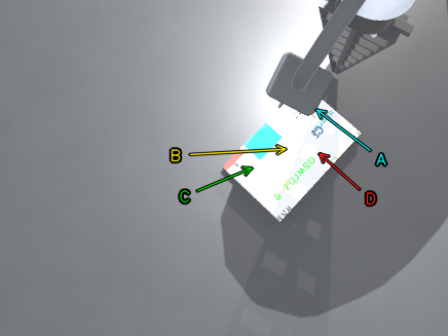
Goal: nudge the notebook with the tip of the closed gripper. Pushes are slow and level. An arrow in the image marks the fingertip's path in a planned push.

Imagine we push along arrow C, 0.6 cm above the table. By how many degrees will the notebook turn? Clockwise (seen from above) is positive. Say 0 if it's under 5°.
0
